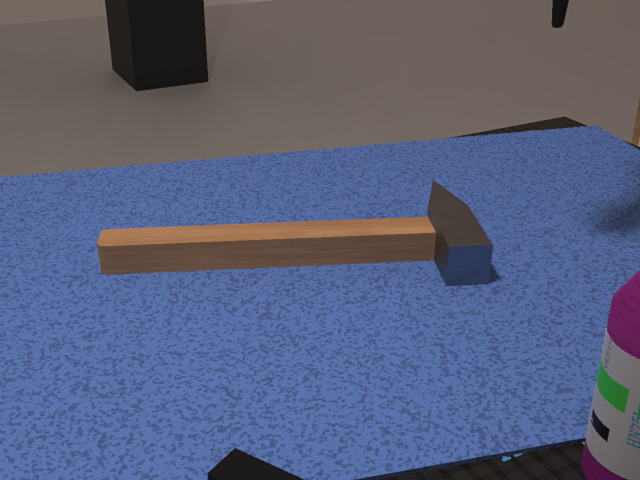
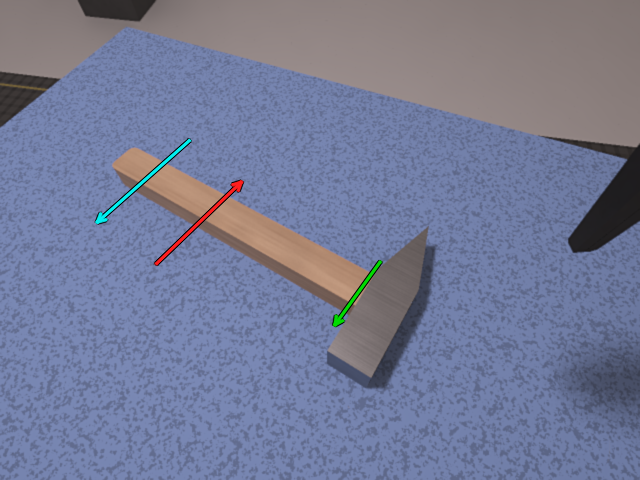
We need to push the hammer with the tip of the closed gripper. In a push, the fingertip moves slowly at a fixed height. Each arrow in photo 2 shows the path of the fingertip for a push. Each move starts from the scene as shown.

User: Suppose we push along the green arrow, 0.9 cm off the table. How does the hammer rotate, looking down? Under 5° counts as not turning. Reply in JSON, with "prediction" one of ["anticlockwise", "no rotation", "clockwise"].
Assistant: {"prediction": "anticlockwise"}

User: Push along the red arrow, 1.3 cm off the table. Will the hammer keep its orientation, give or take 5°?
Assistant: No.
